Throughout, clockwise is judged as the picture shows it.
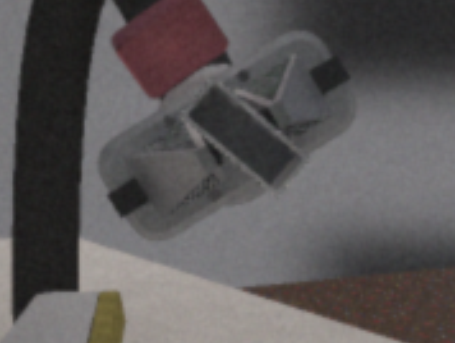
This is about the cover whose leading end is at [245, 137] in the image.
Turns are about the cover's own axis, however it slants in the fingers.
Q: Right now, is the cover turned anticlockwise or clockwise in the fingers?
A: Anticlockwise
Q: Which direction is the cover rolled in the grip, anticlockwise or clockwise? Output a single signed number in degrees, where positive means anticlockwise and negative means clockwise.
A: 18.4
